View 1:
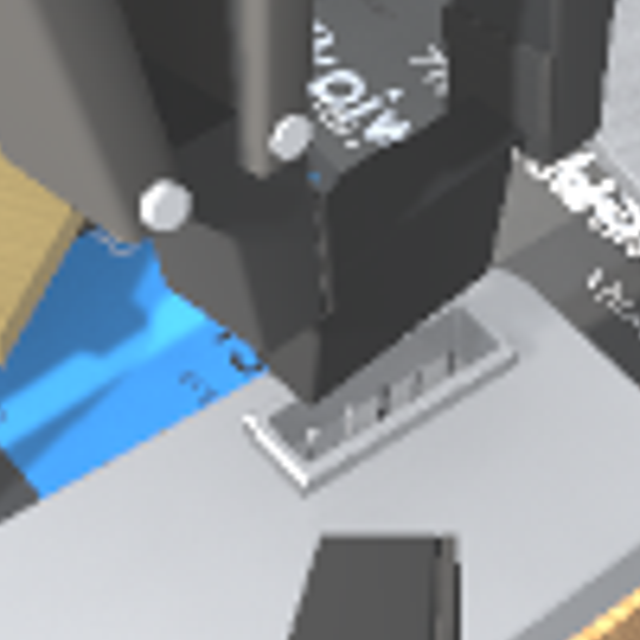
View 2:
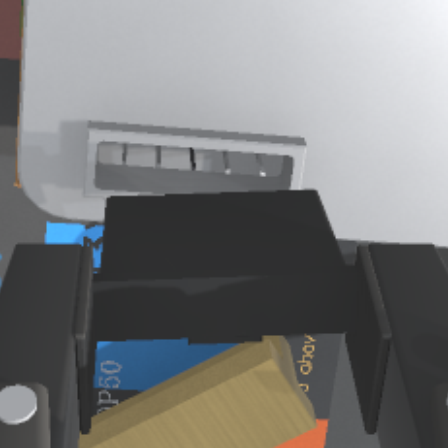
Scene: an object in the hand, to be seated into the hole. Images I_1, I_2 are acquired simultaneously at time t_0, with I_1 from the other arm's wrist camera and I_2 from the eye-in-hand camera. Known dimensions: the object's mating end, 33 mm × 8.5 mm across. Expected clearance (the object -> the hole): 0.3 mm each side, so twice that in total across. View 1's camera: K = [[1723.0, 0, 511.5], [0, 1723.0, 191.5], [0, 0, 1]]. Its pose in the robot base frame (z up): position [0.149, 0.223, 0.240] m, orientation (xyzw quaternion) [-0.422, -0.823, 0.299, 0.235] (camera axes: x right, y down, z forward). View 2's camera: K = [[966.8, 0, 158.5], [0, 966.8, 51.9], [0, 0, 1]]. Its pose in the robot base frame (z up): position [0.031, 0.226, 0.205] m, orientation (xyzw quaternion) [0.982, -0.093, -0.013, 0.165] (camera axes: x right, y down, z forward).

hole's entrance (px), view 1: [386, 381]
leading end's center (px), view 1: [381, 317]
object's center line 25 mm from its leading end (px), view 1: [401, 185]
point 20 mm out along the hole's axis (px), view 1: [399, 284]
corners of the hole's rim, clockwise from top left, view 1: [263, 418], [459, 304], [502, 346], [306, 466]
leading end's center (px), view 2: [212, 216]
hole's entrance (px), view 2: [193, 172]
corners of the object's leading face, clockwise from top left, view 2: [105, 195], [318, 188], [317, 237], [108, 244]
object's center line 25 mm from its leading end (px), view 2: [224, 304]
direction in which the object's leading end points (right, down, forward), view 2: [-0.01, -0.30, 0.95]
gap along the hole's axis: 14.8 mm
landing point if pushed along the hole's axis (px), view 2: [207, 174]
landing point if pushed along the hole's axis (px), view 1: [372, 388]
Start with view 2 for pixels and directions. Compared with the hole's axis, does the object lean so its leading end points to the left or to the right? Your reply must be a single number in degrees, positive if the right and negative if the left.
-1
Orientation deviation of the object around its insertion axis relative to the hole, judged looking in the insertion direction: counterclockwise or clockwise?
counterclockwise
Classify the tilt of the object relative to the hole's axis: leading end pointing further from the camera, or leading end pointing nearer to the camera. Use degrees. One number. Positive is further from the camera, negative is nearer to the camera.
1
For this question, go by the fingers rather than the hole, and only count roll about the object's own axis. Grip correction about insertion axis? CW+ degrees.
+2°
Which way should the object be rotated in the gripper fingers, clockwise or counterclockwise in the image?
Clockwise
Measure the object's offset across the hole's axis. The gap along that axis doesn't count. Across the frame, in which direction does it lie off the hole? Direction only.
right
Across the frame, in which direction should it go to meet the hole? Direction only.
left
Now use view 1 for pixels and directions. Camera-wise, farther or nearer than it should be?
Nearer
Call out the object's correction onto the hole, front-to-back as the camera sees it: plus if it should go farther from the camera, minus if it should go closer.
+1.5 mm
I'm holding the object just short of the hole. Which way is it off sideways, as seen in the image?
Left.
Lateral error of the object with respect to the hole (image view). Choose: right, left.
Left
